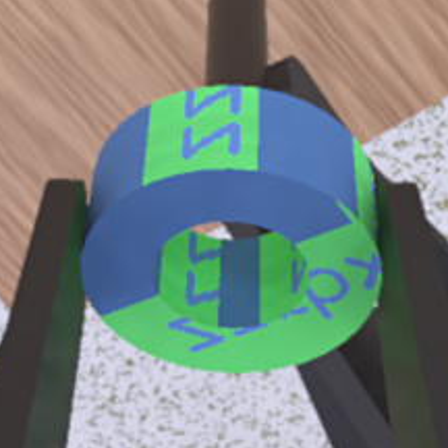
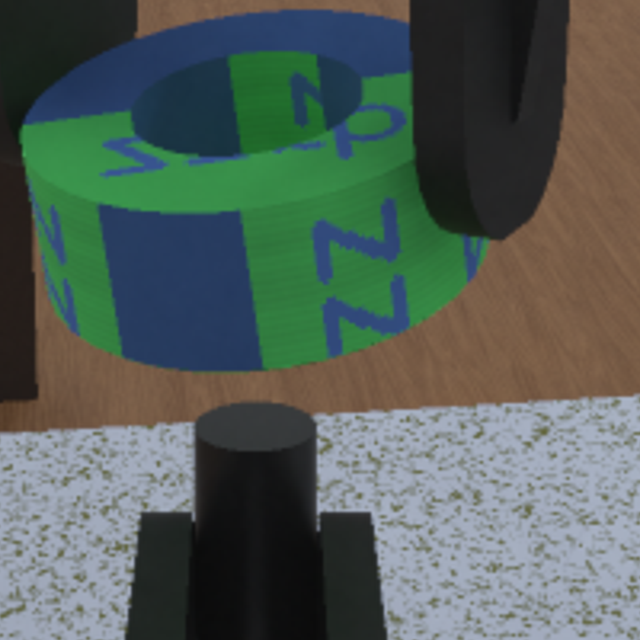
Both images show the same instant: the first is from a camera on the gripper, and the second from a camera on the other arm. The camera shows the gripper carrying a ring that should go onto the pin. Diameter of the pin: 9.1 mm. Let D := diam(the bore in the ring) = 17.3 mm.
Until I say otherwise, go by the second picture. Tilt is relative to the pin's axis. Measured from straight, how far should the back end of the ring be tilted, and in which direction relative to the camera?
11°, away from the camera
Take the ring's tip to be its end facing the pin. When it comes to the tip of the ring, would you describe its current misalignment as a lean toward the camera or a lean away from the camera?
Away
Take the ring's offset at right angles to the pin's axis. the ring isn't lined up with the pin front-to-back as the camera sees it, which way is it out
back, away from the camera
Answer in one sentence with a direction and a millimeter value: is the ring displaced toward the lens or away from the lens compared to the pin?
It is displaced 3.0 mm away from the lens.
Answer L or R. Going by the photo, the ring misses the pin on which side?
R
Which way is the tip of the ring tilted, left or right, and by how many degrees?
Right, 7 degrees
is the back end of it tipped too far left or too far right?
left
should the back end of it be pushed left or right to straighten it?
right
